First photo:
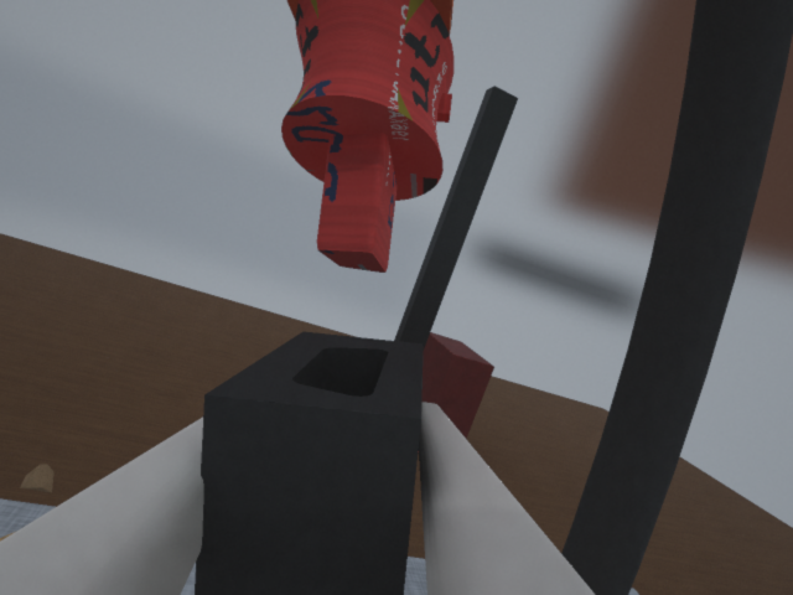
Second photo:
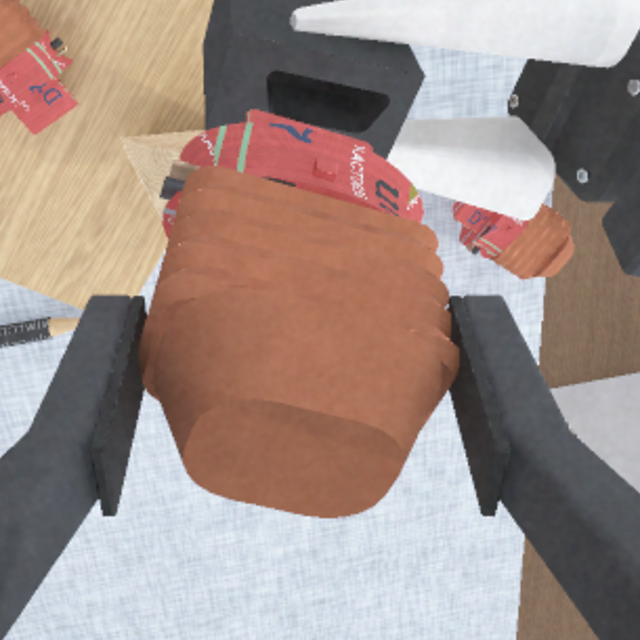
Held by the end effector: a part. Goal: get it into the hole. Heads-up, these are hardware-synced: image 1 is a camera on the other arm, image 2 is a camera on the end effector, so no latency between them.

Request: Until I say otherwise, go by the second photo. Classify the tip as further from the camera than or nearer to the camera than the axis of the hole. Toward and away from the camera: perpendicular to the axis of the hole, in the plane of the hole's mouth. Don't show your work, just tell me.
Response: Nearer
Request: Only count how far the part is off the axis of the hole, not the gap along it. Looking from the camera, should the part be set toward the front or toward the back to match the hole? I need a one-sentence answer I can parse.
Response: It should be set toward the back.
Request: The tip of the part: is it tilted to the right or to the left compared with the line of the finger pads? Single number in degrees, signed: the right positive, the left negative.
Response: 2.5
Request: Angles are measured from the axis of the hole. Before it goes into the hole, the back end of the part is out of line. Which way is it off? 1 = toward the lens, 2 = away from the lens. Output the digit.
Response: 1
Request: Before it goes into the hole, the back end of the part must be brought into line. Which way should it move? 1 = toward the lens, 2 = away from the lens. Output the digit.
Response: 2
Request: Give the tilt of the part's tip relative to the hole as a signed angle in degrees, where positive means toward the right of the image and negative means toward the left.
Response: +7.4°
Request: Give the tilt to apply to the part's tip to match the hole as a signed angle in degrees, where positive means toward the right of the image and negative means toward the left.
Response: -7.4°
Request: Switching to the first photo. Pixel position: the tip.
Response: (354, 261)
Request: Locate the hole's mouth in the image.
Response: (345, 365)
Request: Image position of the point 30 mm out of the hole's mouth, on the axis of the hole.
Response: (358, 210)
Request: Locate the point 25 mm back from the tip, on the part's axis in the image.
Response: (368, 144)
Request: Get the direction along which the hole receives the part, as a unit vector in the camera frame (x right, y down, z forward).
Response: [-0.09, 0.99, 0.10]
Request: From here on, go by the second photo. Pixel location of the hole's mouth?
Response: (324, 104)
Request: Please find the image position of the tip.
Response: (304, 143)
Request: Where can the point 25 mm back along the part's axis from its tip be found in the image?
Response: (302, 200)
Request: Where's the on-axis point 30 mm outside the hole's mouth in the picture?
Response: (342, 168)
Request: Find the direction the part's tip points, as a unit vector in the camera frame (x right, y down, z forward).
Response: [0.04, -0.56, 0.83]
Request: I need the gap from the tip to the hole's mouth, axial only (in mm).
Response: 20.0
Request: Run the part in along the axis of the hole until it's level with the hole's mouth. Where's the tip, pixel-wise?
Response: (295, 102)
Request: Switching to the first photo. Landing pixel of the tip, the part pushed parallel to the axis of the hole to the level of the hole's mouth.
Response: (347, 356)
